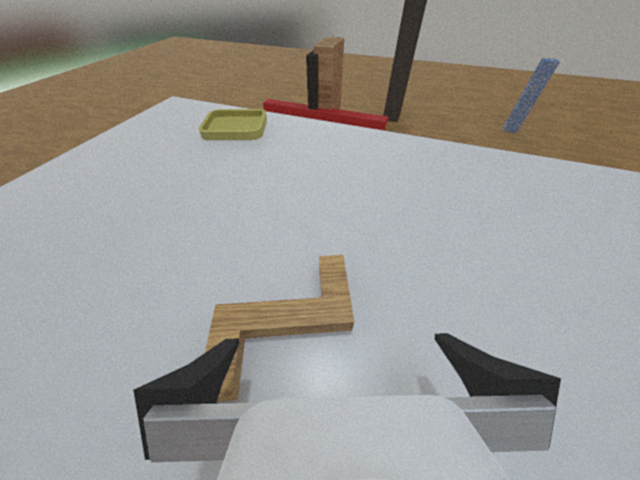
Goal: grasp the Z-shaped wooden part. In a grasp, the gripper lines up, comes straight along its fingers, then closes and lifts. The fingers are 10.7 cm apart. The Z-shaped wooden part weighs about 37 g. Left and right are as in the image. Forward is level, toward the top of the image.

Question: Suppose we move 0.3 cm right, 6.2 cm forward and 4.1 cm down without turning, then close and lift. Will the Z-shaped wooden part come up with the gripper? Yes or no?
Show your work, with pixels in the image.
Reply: Open fingertips: (270, 280) and (398, 278)
Their height above the table: 0.9 cm
Way in: clear.
The fingers overlap it by 1.3 cm from their tips.
Width at the pads: 2.1 cm
Once gripped, the pads press on it head-on.
Weight: about 37 g
Center of mass: (284, 317)
The pads can hold that.
Answer: Yes
